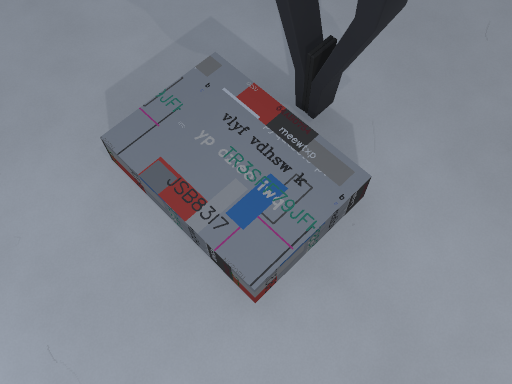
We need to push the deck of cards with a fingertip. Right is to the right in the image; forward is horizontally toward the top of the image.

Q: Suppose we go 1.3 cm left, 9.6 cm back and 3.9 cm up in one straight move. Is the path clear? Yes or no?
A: No
